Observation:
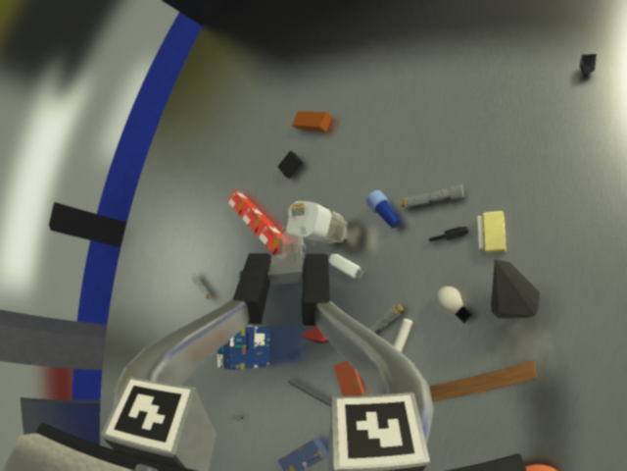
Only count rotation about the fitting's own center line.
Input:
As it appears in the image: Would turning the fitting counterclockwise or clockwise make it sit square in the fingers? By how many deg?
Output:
clockwise, 8.8°
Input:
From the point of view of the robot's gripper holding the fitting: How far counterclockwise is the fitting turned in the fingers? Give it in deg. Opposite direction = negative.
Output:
8.8
